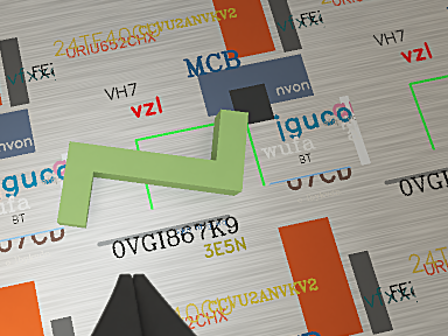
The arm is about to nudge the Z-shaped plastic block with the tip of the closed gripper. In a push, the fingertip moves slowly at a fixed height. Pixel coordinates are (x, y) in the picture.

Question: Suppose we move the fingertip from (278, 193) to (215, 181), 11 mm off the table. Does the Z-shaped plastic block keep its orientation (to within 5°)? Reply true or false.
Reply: true
